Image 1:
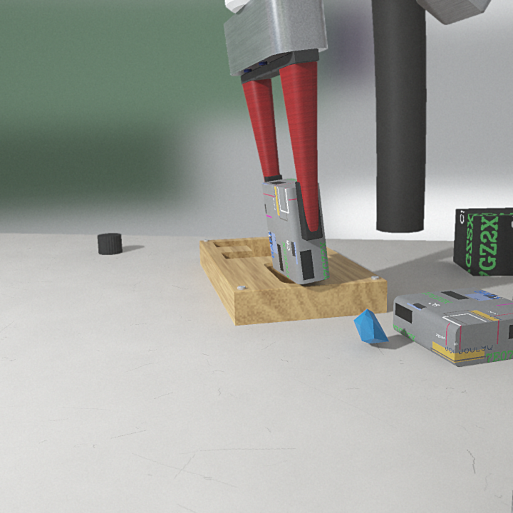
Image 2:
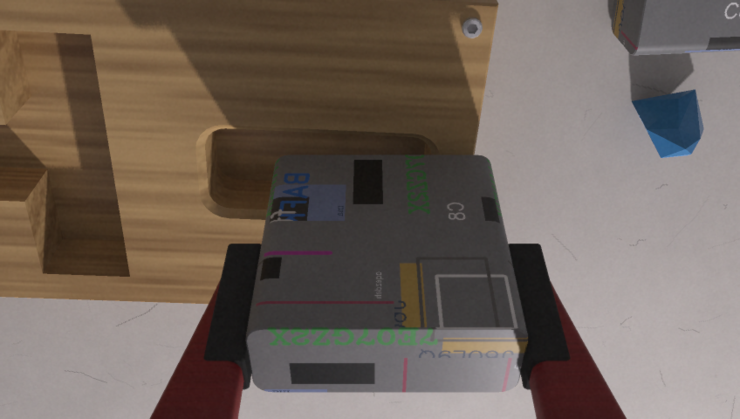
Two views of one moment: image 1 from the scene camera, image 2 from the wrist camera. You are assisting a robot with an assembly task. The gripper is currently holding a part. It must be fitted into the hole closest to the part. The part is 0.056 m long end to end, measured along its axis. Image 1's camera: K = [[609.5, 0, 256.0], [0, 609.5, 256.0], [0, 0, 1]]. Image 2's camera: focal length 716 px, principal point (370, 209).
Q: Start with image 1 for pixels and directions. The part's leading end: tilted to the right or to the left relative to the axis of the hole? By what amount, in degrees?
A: right, 6°
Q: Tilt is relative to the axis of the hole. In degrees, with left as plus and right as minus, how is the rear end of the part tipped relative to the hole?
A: +6°
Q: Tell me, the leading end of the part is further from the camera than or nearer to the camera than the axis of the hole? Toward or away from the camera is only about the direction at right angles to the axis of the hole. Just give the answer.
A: nearer
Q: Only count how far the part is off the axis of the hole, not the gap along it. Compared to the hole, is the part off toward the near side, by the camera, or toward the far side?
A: Toward the near side, 16.2 mm.
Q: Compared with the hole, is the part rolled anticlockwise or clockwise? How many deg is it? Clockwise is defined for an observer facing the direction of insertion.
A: anticlockwise, 3°
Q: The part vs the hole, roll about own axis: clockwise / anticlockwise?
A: anticlockwise
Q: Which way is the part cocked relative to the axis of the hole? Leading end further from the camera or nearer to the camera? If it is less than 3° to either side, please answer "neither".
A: neither
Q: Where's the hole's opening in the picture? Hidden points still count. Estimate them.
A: (293, 271)
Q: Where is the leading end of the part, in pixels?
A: (299, 272)
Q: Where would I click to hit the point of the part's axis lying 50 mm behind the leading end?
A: (290, 193)
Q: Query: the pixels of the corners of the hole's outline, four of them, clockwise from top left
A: (265, 263), (298, 261), (324, 280), (286, 283)
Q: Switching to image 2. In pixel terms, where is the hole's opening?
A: (318, 177)
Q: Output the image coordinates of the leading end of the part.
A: (382, 186)
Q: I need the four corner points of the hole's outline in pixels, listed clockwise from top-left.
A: (202, 131), (434, 141), (424, 220), (208, 211)
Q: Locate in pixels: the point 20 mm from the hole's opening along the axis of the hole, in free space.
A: (314, 221)
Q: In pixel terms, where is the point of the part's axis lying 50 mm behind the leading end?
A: (385, 337)
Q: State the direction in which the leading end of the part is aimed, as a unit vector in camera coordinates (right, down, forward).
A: [0.00, -0.65, 0.76]
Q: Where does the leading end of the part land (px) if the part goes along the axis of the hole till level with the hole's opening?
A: (382, 180)
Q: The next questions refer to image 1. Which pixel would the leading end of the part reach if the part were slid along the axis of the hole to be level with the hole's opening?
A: (300, 277)
